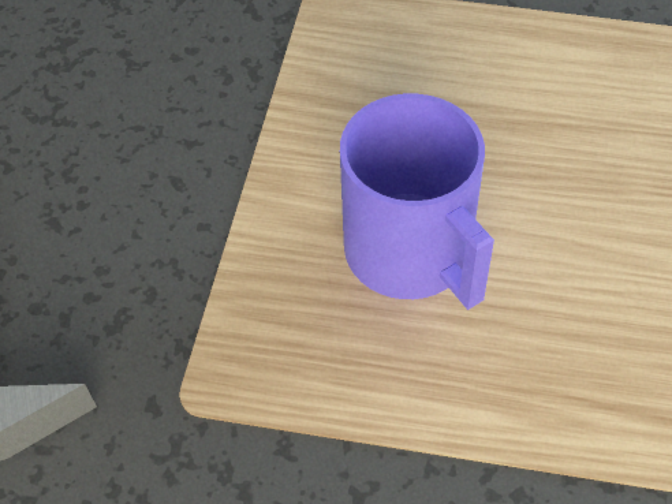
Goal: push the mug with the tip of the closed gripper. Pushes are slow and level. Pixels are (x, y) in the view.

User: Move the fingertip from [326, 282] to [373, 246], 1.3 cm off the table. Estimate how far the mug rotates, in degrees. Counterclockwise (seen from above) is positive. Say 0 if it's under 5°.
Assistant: -21
